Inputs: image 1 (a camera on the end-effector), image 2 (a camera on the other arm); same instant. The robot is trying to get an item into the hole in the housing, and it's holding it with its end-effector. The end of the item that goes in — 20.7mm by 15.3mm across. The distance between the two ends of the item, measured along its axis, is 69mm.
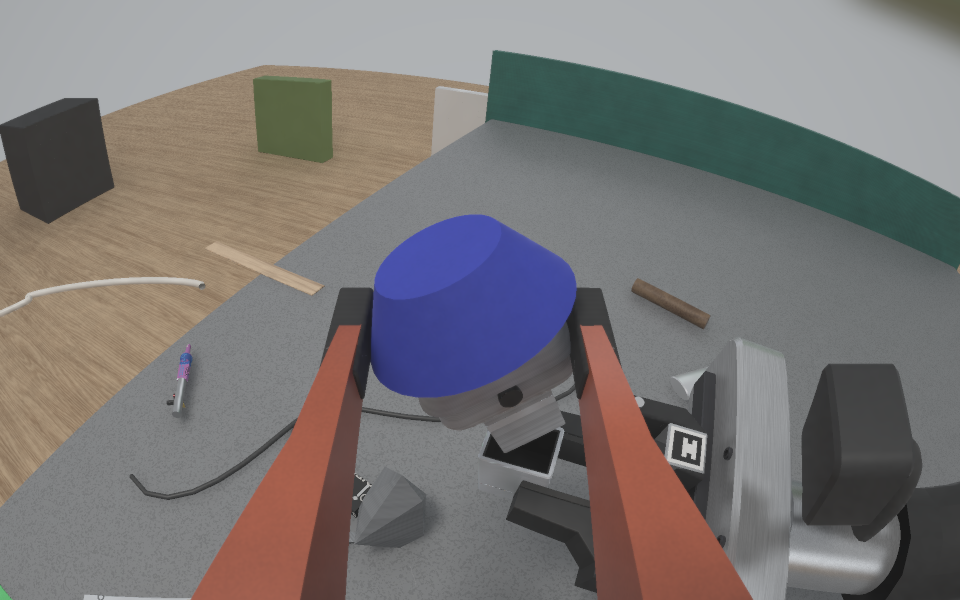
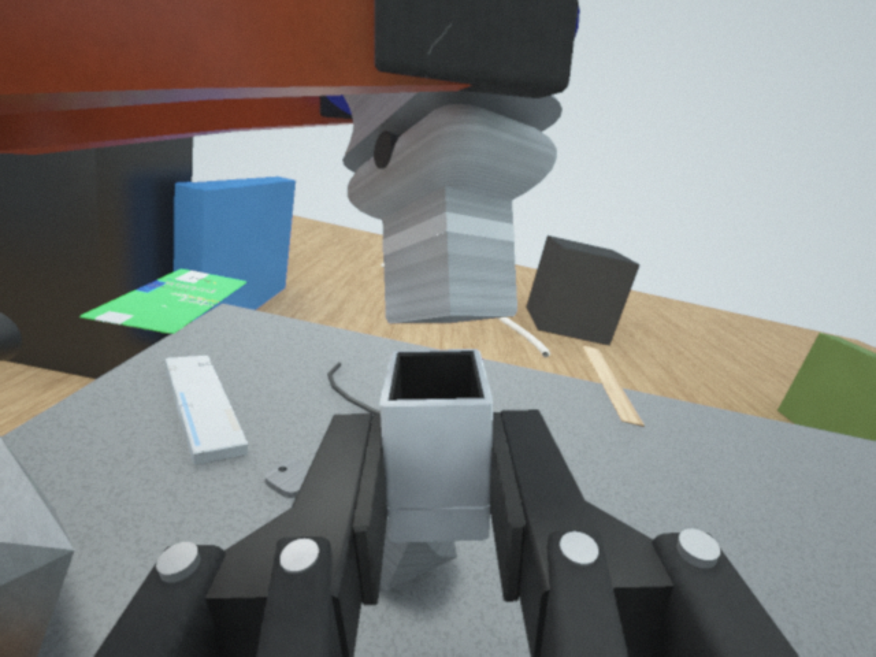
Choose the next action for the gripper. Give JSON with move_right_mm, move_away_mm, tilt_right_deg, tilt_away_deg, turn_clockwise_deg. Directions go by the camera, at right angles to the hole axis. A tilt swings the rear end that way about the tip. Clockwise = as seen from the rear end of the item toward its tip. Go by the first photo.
{"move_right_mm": -0.4, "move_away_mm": -2.6, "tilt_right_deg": 22, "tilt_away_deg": -2, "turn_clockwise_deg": 36}

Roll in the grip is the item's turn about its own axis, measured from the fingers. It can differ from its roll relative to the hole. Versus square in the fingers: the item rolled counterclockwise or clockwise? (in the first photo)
counterclockwise
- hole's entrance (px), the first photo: (522, 443)
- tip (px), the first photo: (527, 421)
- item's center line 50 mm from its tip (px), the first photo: (468, 313)
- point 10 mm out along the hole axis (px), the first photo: (524, 429)
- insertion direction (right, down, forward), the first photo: [0.00, 0.67, 0.74]
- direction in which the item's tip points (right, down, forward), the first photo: [0.36, 0.70, 0.62]
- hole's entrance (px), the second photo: (435, 372)
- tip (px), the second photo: (448, 320)
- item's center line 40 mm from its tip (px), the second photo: (440, 112)
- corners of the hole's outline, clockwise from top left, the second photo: (399, 353), (471, 351), (481, 397), (391, 399)
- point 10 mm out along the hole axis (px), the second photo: (434, 324)
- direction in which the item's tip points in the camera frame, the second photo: [0.04, 1.00, -0.04]
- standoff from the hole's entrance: 10.8 mm
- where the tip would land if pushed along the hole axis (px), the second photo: (449, 372)
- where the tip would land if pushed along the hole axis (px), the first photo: (524, 436)

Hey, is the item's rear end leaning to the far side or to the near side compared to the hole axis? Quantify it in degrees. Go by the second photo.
far side, 21.8 degrees

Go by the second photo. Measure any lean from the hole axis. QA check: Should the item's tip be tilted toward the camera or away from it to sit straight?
The tip should be tilted 21.8° away from the camera.
